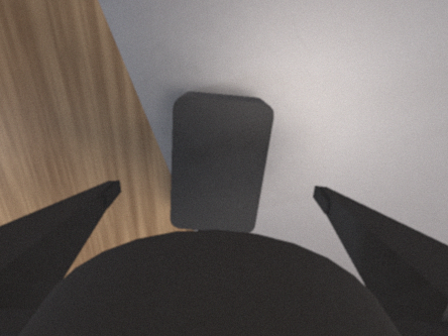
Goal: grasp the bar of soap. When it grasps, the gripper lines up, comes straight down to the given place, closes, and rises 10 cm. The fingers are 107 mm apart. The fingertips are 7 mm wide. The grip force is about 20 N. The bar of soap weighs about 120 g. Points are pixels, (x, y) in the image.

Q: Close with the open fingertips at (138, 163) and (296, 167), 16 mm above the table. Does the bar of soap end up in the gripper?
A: Yes
